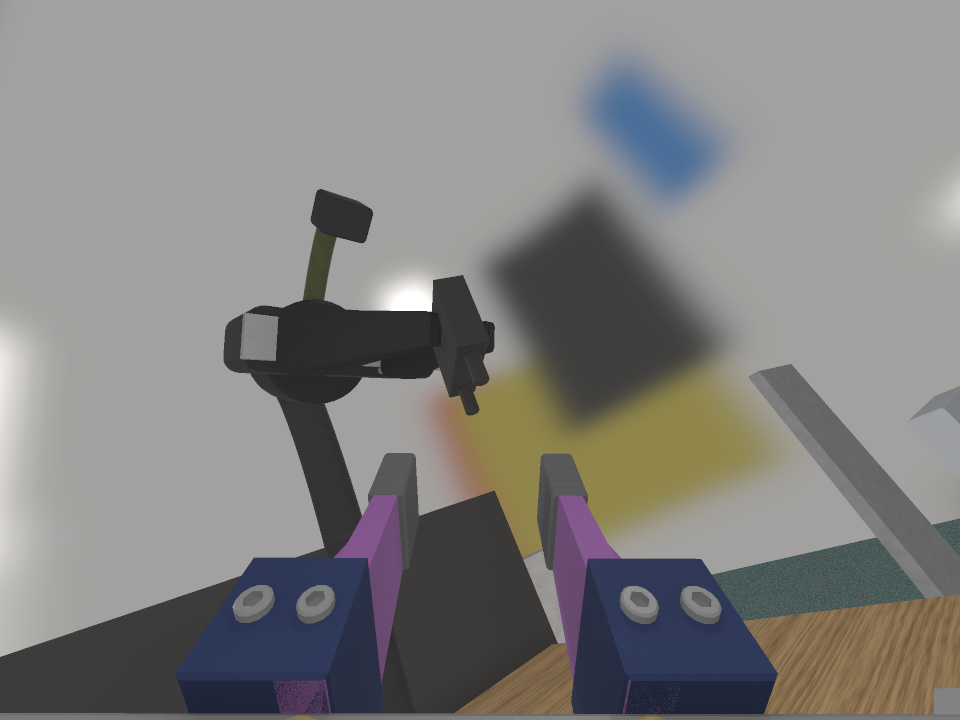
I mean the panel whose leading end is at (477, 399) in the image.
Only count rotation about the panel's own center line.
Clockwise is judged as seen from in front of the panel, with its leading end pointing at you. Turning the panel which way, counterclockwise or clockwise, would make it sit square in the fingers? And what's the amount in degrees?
30° clockwise
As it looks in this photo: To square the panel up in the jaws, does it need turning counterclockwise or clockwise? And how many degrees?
30° clockwise
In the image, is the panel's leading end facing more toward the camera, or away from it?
toward
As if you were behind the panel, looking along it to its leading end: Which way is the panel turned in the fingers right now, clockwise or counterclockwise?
clockwise
